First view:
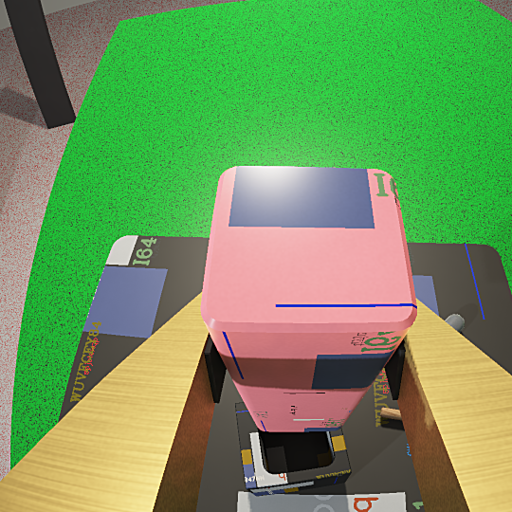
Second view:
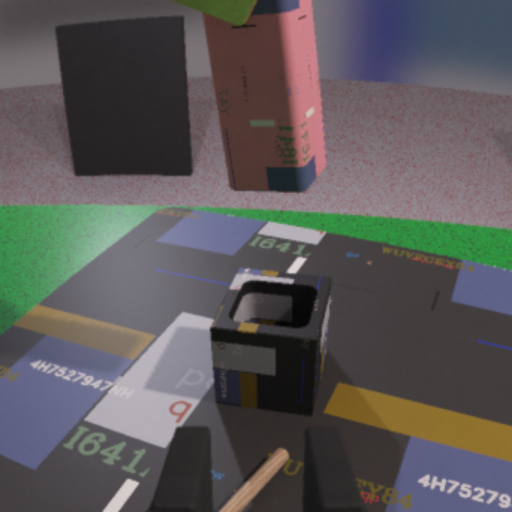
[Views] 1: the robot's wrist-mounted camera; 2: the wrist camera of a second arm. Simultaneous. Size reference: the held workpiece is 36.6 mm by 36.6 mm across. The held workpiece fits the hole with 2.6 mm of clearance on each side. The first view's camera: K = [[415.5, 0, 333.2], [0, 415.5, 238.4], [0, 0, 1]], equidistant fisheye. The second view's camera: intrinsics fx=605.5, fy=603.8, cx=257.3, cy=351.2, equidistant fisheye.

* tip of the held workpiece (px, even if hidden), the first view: [299, 390]
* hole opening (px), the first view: [294, 437]
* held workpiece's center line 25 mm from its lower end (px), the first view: [300, 375]
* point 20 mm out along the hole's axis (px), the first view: [293, 428]
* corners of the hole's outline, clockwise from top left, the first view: [254, 409], [323, 399], [337, 464], [264, 475]
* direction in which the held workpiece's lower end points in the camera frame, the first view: [-0.09, 0.57, 0.82]
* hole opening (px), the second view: [274, 302]
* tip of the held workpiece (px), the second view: [279, 177]
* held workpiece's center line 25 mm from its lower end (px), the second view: [273, 125]
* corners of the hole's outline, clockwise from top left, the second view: [244, 278], [319, 286], [307, 329], [225, 320]
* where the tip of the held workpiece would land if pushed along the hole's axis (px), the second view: [278, 308]
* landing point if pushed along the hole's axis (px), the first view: [302, 430]
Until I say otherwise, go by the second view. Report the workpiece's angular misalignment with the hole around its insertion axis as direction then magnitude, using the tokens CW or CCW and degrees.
CW 8
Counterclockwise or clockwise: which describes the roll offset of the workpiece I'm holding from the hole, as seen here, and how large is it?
Clockwise, 8°.
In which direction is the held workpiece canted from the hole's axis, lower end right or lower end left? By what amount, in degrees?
6° right
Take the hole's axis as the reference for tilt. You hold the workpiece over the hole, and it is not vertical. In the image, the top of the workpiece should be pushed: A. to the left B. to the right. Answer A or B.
B
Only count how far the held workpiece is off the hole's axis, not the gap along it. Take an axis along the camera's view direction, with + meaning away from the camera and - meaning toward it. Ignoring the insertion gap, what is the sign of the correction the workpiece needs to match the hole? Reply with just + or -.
+
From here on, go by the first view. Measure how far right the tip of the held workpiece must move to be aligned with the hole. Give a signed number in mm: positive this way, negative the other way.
-4
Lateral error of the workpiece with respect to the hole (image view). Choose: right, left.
Right
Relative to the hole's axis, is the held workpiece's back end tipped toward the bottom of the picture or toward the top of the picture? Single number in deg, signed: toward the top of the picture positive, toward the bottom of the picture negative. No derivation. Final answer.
-6
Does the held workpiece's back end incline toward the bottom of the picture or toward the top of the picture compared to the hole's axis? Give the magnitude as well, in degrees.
6° down
